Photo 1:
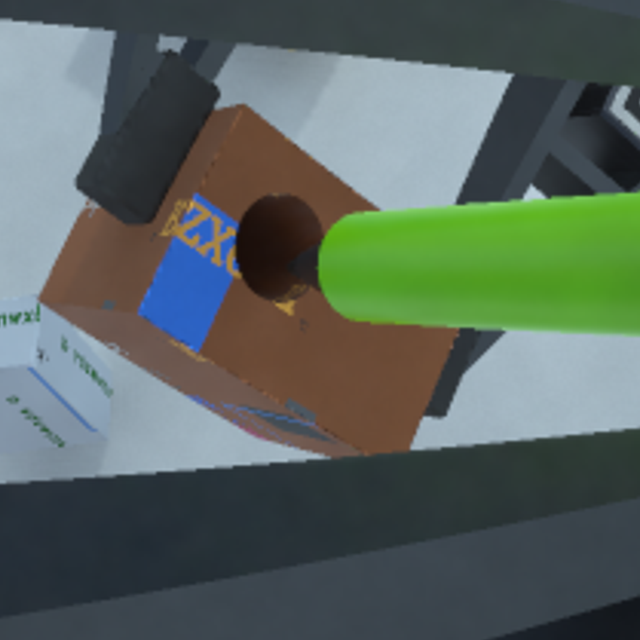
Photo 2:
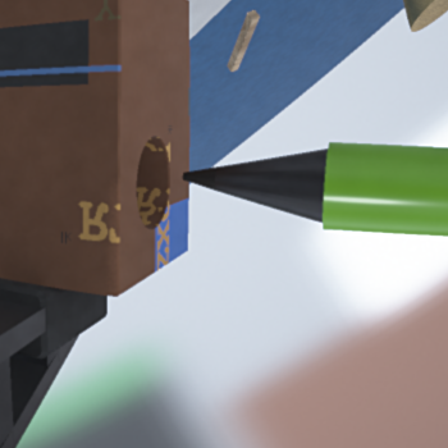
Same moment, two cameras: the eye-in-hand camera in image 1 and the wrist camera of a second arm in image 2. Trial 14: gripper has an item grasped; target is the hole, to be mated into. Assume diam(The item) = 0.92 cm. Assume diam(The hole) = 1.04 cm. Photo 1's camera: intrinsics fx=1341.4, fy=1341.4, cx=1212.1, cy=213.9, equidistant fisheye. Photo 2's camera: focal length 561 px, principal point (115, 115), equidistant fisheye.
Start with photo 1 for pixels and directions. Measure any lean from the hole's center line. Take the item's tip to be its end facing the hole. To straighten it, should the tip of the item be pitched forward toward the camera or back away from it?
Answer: The tip should be pitched forward toward the camera.

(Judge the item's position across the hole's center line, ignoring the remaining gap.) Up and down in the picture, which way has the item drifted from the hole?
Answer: Down
